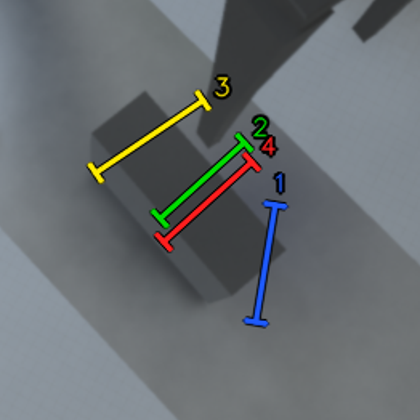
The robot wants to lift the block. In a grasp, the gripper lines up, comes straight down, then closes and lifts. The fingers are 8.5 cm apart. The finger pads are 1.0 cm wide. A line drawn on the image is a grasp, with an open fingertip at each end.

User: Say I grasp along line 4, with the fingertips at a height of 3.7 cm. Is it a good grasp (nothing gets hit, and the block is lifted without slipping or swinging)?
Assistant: Yes
